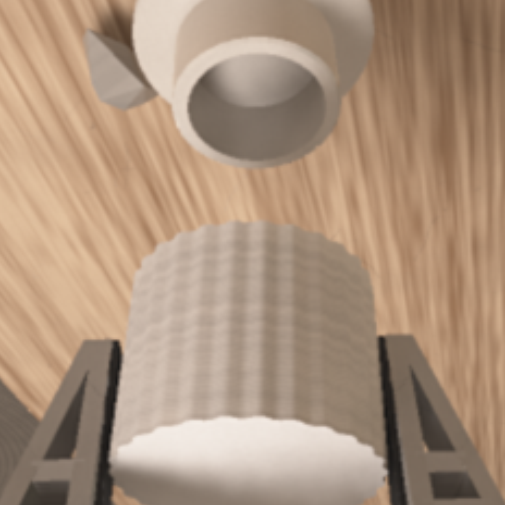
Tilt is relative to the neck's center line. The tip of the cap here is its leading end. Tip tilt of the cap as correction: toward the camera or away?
As correction, the tip should be tilted 2° away from the camera.
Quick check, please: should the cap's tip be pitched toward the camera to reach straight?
No
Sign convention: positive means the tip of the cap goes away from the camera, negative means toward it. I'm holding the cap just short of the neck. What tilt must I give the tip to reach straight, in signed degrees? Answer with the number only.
2
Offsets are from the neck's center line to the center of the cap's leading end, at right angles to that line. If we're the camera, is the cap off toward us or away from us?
away from us
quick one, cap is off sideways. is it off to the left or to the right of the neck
to the left
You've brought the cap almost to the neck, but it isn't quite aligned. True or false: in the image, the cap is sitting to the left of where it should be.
True
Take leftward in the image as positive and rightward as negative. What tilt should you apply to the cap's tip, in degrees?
3°
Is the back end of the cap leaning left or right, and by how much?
Left, 3°
